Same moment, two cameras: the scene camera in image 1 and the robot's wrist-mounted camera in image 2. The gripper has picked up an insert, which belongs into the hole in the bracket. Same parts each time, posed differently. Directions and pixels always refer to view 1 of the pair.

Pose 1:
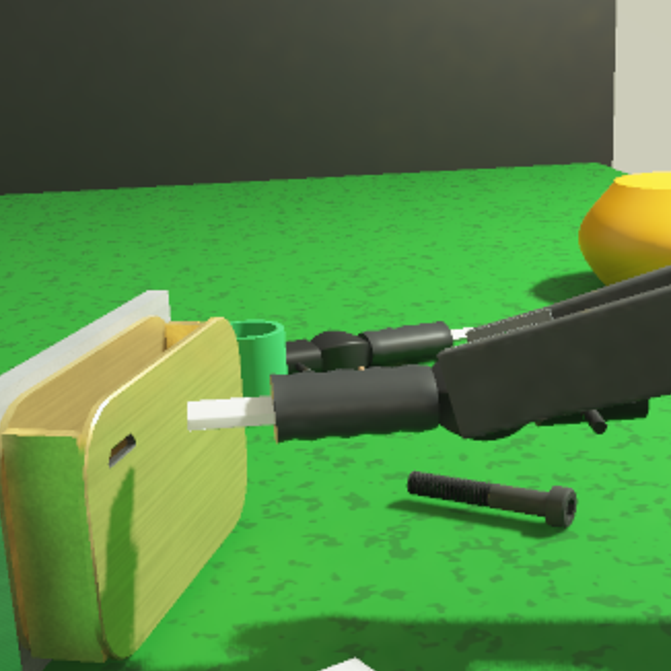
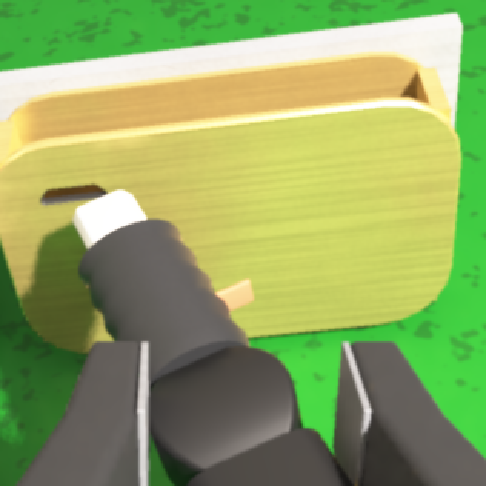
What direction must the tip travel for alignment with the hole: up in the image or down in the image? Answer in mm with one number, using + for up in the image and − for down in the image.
-6.5
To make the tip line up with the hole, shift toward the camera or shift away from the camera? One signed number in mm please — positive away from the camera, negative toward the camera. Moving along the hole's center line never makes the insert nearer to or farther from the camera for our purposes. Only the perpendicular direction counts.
-4.1
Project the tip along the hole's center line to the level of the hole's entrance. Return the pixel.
(133, 412)

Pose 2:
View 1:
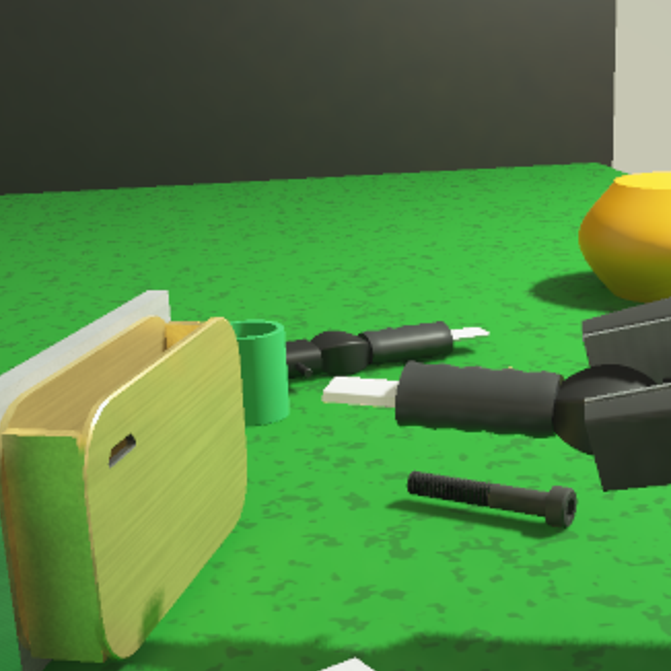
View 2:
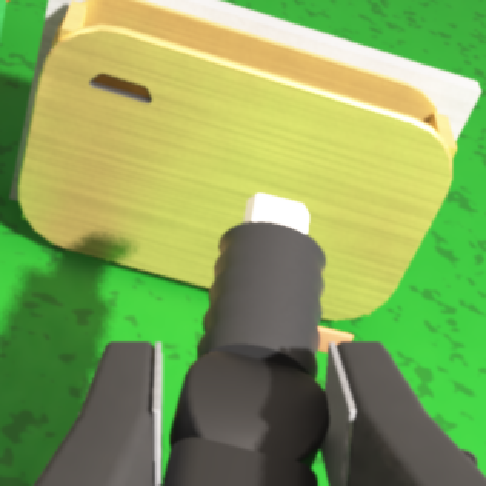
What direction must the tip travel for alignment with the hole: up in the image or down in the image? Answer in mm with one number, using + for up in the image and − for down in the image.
-12.5
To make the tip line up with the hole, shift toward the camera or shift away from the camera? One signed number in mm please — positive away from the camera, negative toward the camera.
-26.8
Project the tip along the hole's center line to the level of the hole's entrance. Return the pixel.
(180, 383)

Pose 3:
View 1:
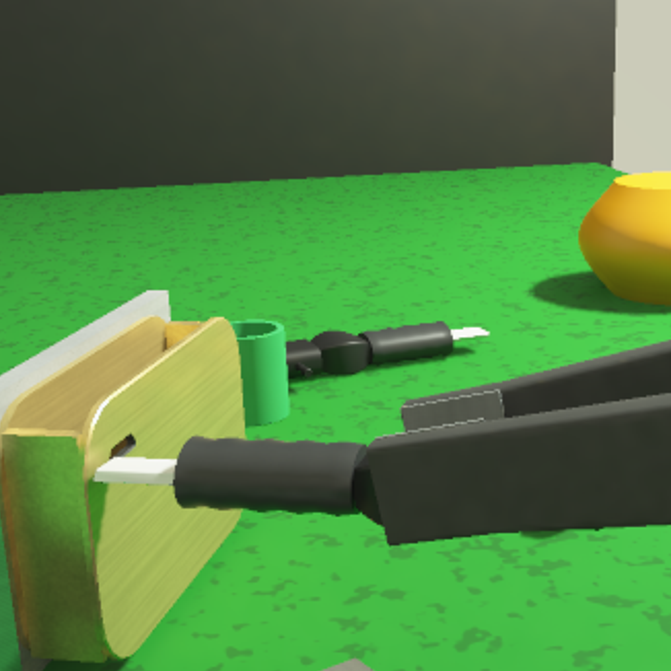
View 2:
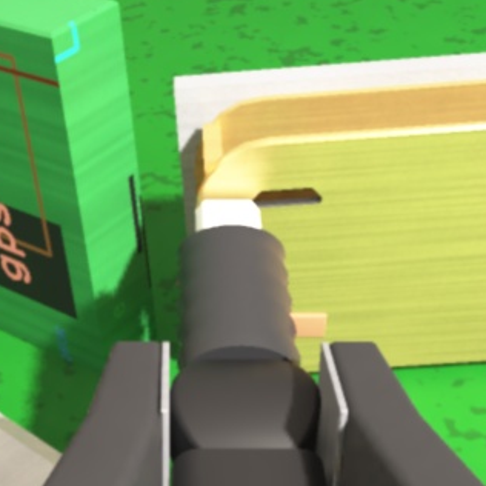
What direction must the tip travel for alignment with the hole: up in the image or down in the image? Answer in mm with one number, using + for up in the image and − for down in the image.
+3.4
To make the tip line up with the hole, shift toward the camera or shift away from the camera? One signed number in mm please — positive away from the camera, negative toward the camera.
+9.2
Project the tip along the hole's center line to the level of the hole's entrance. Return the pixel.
(98, 467)

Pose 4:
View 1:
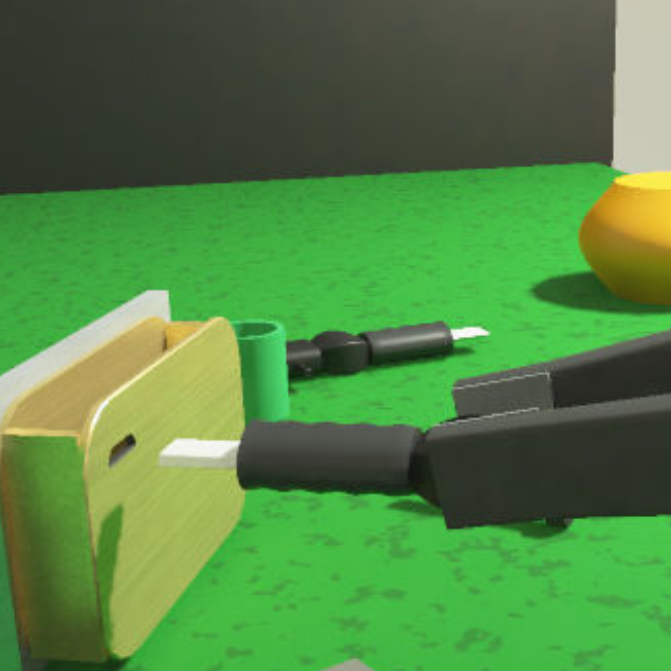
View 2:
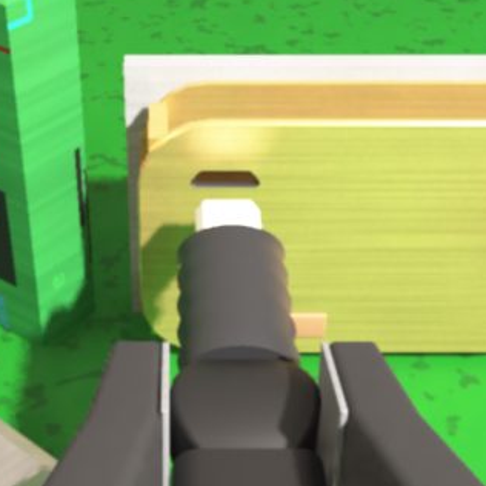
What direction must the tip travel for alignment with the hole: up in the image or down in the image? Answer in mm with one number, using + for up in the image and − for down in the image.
0.0
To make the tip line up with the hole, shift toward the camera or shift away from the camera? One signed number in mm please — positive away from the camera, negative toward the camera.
0.0
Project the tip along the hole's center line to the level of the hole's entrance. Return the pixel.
(122, 449)

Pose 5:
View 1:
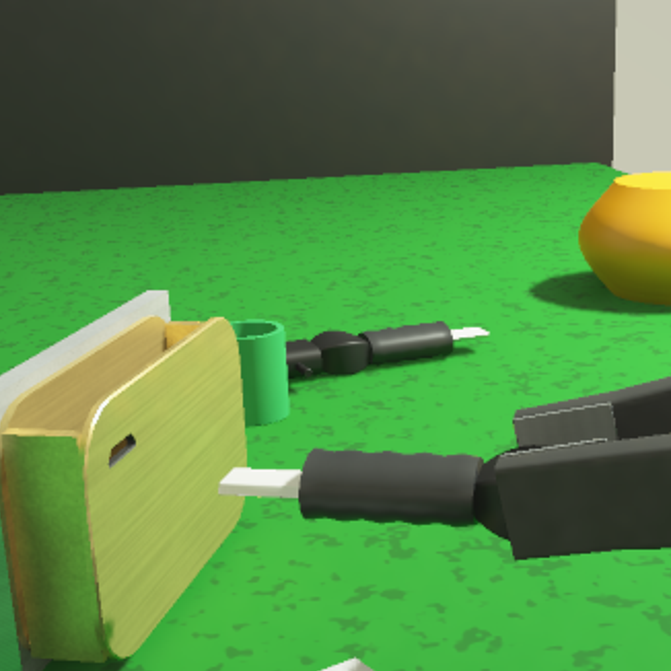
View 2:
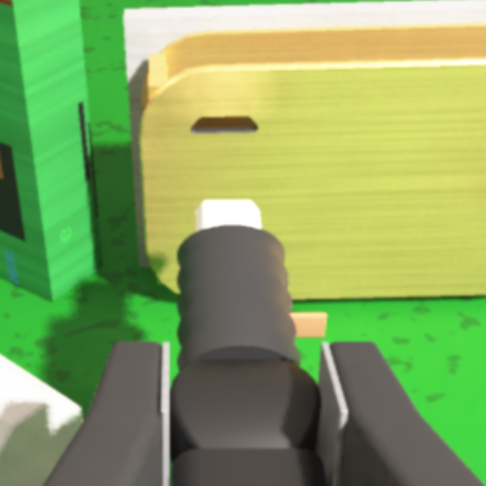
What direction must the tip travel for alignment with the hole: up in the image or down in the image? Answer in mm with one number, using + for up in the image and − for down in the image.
+4.6
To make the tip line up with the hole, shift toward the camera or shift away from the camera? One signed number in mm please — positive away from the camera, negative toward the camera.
-1.6
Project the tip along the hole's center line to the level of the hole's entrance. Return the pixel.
(124, 475)

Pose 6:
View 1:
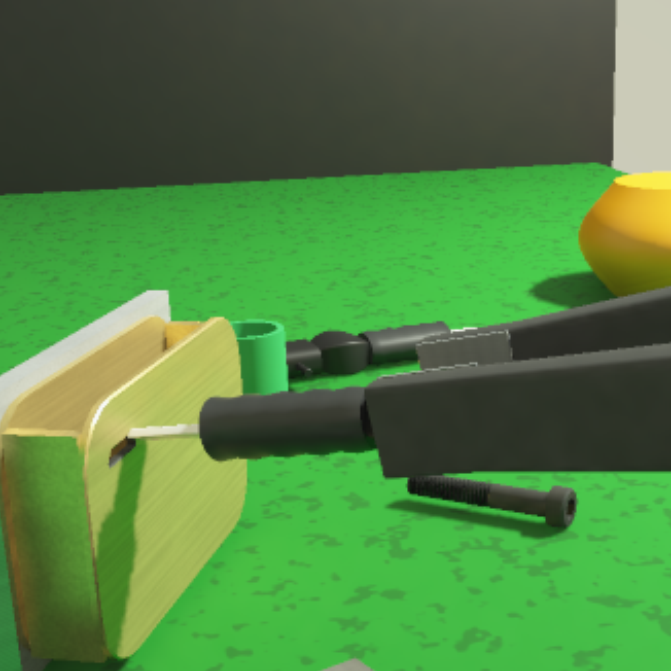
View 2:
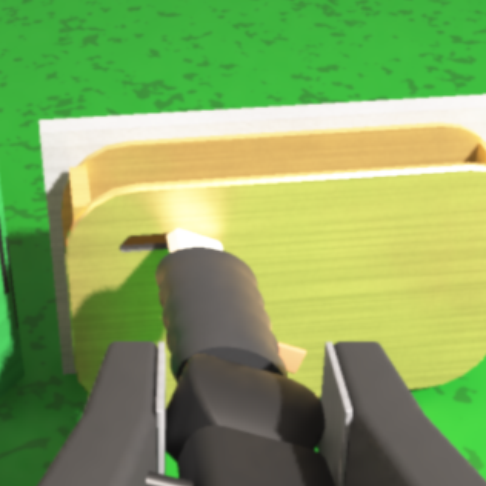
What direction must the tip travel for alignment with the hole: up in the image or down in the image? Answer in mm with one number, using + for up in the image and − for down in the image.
-2.7
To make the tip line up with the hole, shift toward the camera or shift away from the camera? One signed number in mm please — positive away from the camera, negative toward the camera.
-6.6
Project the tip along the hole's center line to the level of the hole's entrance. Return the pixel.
(137, 434)
